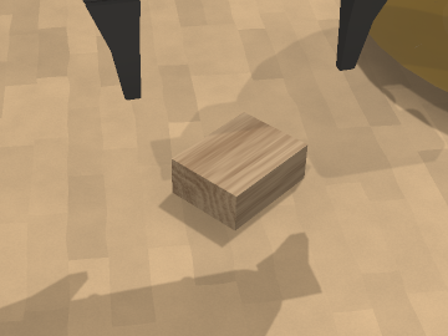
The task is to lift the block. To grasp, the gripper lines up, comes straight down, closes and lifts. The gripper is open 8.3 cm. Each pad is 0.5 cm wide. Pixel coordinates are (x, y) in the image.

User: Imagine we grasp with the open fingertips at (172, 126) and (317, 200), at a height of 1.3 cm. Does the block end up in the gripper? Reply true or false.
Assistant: true
